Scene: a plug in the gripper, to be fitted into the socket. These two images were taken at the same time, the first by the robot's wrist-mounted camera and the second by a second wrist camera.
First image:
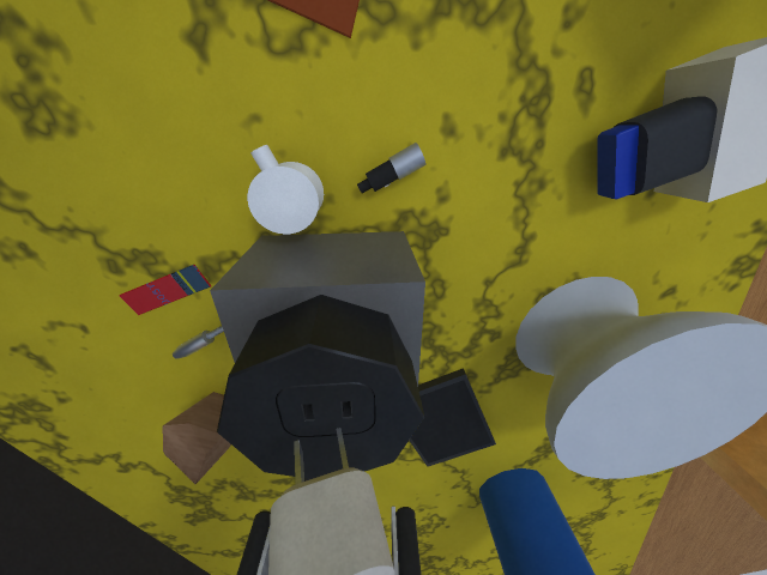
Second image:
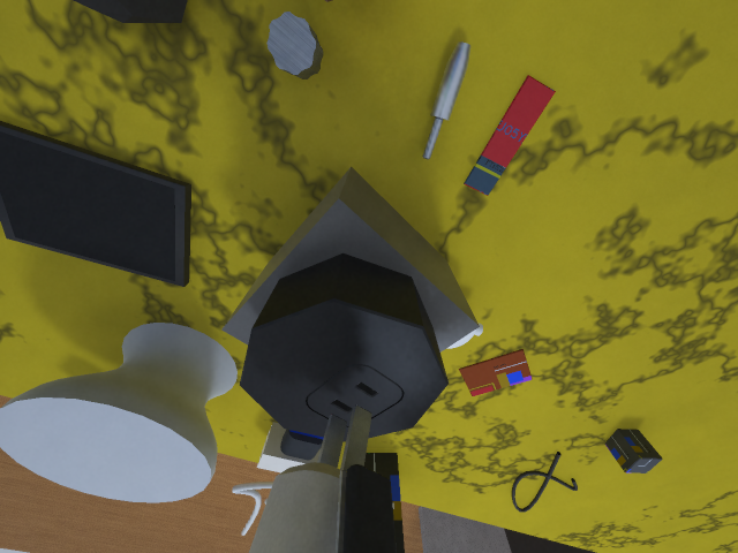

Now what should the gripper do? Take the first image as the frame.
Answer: Swing the plug's tail end 13 degrees left and 3 degrees away from the camera, pivoting on its tip. Roll it 2 degrees clockwise, as seen from its tail end. Shift the plug 0.002 m right and 0.003 m towards the camera. Then slide it straight in.

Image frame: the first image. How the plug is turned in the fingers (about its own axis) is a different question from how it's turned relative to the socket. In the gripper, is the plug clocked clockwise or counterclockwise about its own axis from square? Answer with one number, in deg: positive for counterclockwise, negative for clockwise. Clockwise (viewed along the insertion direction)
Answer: 2
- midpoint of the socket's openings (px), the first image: (327, 411)
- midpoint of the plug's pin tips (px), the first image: (319, 439)
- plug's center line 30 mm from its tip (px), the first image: (333, 560)
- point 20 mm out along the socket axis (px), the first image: (320, 475)
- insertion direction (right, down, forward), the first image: [-0.07, -0.48, 0.88]
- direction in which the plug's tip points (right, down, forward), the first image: [-0.29, -0.45, 0.84]
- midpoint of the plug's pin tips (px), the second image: (350, 413)
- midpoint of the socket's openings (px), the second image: (354, 398)
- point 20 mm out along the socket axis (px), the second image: (350, 460)
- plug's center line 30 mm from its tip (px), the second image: (323, 542)
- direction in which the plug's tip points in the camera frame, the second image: [0.16, -0.64, 0.75]
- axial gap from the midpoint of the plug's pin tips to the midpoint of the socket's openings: 0.008 m
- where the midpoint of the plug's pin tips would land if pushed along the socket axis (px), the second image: (351, 392)
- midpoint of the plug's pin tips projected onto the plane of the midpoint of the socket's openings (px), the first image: (322, 417)
